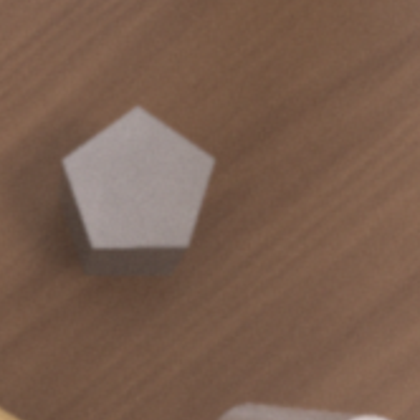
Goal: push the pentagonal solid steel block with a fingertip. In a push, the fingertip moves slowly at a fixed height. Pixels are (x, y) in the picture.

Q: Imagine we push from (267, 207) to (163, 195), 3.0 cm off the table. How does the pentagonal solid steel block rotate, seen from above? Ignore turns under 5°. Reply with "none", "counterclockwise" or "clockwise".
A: none
